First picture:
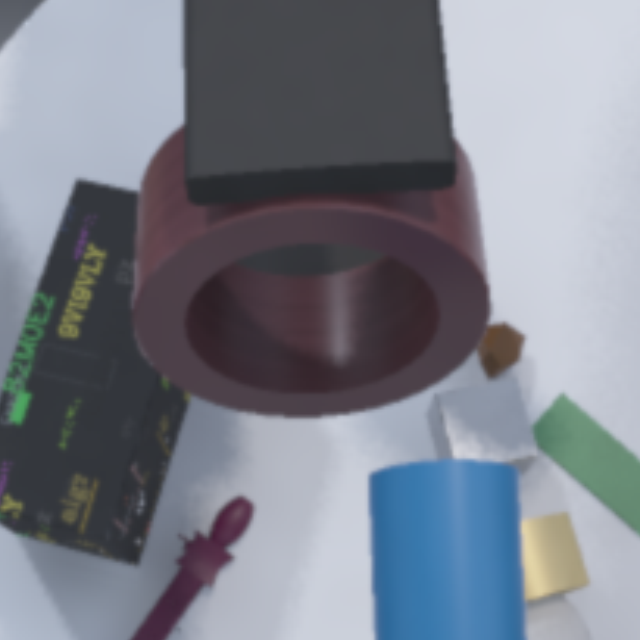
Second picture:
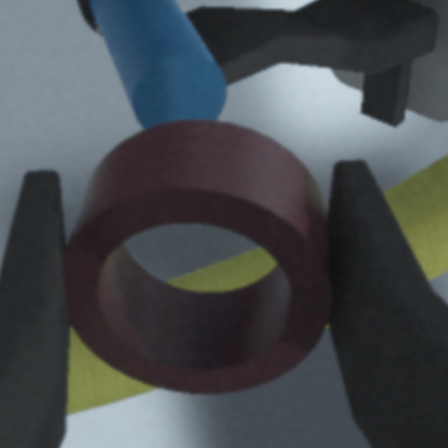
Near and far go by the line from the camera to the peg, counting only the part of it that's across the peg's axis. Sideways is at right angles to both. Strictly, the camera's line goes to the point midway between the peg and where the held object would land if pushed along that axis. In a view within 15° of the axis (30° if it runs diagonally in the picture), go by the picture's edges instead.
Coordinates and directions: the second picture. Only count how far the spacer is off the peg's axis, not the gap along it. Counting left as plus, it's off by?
5 mm
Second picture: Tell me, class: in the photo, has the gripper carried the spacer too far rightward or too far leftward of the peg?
It has carried it too far leftward.
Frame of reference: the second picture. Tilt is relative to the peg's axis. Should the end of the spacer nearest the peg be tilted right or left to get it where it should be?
left
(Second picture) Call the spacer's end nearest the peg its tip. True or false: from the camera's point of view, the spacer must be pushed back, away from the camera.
False
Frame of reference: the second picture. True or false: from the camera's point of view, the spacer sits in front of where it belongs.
False
